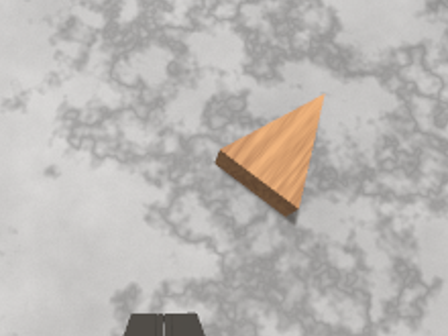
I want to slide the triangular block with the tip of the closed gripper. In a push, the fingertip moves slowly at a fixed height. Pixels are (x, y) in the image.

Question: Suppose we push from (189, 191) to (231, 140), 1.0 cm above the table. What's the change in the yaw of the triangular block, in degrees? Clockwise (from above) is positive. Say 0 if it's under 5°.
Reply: 36
